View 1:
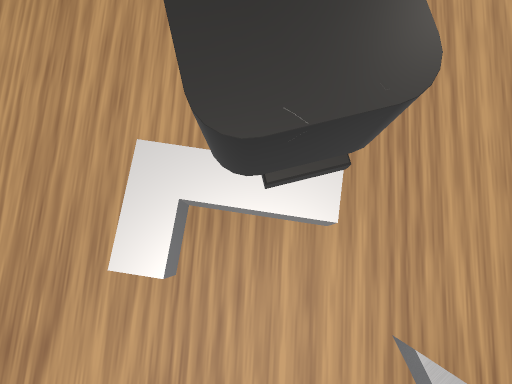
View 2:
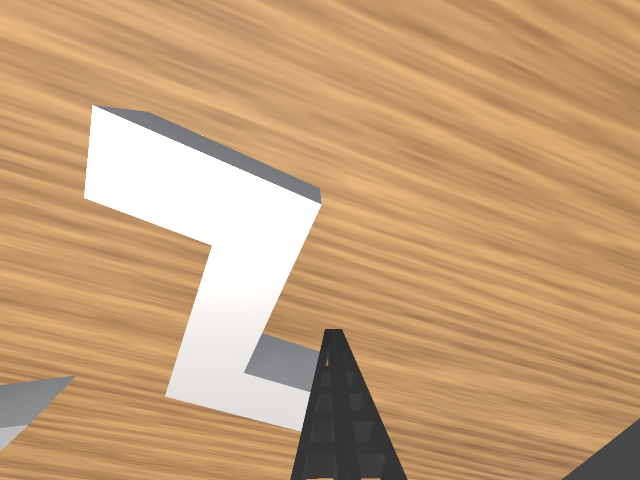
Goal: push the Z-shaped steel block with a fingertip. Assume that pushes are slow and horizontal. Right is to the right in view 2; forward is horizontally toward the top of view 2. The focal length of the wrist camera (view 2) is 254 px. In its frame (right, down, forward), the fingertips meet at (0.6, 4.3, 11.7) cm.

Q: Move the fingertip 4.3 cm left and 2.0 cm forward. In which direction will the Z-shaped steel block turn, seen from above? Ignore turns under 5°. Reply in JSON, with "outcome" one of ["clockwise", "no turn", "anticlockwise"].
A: {"outcome": "no turn"}

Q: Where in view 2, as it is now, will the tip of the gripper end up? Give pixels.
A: (233, 299)

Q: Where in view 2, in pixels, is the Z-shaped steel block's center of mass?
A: (238, 297)

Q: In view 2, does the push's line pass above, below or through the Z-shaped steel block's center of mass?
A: Through it

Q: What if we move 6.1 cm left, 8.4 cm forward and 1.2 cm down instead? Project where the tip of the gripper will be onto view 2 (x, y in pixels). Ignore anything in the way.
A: (171, 137)

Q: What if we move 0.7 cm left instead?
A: (319, 334)

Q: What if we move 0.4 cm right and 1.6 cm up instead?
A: (346, 363)

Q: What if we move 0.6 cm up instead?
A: (334, 344)
